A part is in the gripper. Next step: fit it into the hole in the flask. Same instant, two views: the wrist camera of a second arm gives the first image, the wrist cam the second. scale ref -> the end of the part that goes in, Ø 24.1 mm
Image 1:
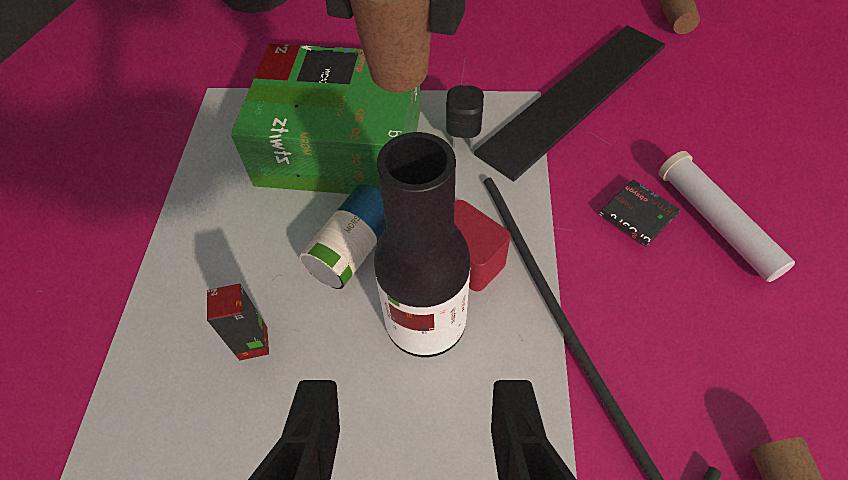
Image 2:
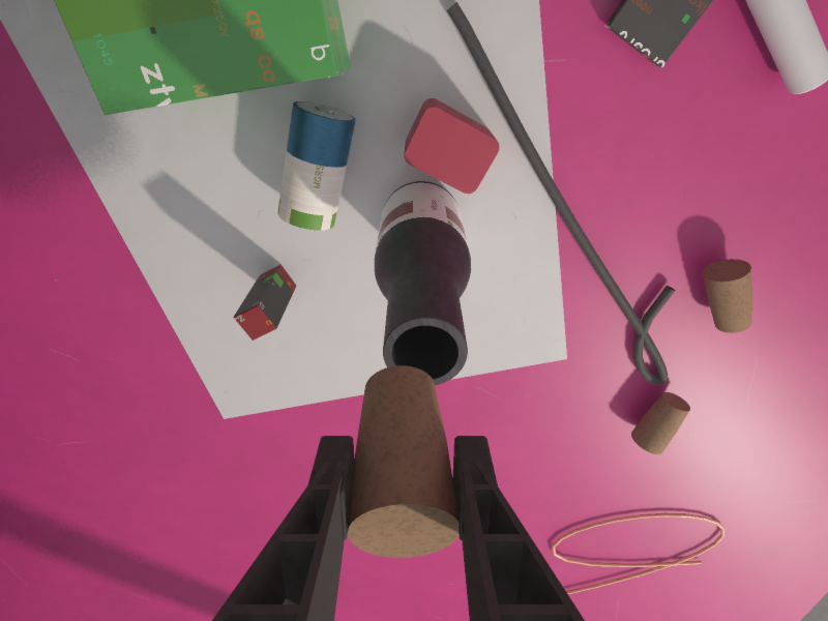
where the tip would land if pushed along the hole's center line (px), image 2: (402, 328)
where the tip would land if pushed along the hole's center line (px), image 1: (404, 136)
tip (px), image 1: (398, 68)
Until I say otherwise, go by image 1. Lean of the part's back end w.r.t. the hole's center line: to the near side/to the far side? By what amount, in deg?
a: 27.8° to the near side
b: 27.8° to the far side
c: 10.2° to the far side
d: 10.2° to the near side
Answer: d
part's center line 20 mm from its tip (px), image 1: (394, 26)
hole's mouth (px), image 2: (425, 353)
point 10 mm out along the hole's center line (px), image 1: (415, 142)
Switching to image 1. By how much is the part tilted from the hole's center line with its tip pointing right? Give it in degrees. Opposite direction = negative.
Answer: +0.8
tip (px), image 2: (400, 390)
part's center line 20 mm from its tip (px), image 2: (401, 448)
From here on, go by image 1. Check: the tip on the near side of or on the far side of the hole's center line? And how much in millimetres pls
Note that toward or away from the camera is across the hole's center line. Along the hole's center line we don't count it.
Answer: 13.0 mm to the far side
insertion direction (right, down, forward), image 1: [0.03, 0.55, 0.83]
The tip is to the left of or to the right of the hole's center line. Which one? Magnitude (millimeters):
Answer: 4.0 mm left
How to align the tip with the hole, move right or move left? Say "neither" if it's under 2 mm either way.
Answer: right
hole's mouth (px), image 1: (416, 160)
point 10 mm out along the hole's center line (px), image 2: (425, 370)
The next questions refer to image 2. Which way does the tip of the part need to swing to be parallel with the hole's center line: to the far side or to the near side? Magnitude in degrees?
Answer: 9.9° to the far side
